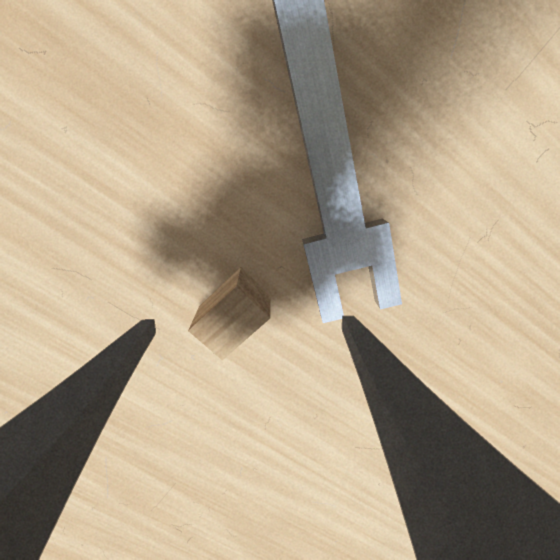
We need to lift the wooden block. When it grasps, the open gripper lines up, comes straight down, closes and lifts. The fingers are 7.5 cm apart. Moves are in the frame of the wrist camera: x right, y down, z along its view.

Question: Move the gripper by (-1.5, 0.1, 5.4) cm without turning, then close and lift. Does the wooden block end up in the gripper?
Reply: Yes

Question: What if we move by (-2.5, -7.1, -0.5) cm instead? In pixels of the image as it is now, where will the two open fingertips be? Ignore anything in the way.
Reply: (85, 144) and (279, 142)

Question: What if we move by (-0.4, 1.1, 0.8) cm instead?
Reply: (151, 347) and (328, 344)

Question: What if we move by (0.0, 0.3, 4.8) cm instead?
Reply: (185, 319) and (327, 317)

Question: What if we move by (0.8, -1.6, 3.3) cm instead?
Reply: (193, 285) and (346, 282)
